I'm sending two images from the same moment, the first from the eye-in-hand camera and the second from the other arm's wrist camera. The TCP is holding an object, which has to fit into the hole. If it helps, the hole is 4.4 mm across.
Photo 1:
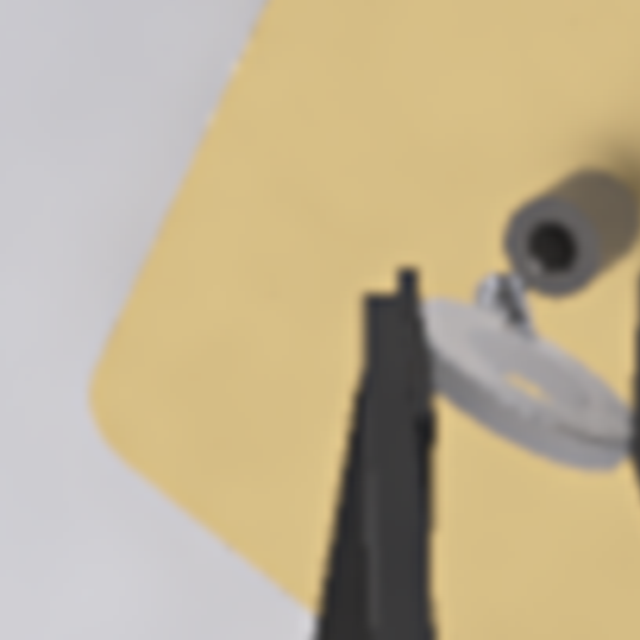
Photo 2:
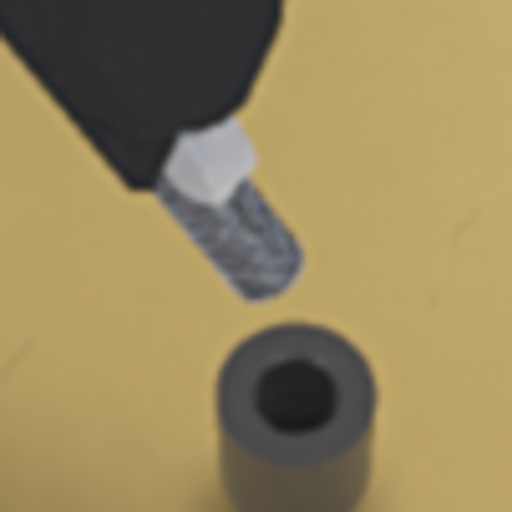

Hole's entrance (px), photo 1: [551, 248]
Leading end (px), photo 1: [499, 296]
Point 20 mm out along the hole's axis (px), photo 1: [438, 327]
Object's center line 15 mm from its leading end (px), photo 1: [517, 373]
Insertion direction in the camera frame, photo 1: [0.48, -0.27, 0.84]
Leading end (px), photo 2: [270, 271]
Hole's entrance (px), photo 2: [296, 393]
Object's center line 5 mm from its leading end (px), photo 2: [220, 208]
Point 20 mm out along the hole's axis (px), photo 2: [298, 194]
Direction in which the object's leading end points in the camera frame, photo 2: [0.46, 0.51, 0.72]
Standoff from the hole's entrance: 12 mm
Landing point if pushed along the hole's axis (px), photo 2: [271, 388]
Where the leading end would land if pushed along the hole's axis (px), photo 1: [566, 248]

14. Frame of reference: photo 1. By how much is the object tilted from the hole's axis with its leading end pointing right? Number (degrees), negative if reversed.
-30

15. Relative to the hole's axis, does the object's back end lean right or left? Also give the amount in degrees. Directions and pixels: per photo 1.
30° right
